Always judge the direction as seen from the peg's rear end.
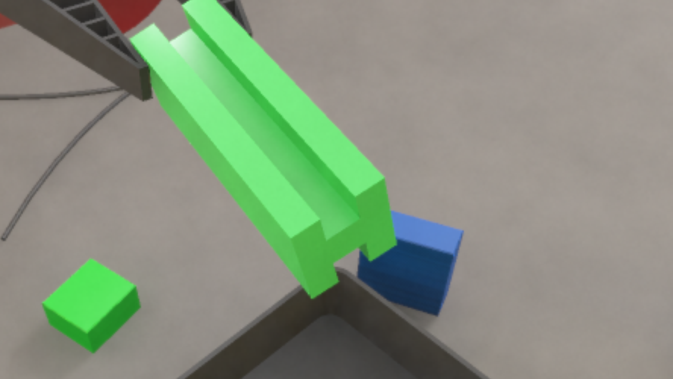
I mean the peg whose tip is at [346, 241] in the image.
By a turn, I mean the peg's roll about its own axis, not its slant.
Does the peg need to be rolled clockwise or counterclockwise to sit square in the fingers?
Counterclockwise
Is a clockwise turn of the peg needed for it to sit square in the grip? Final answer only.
No
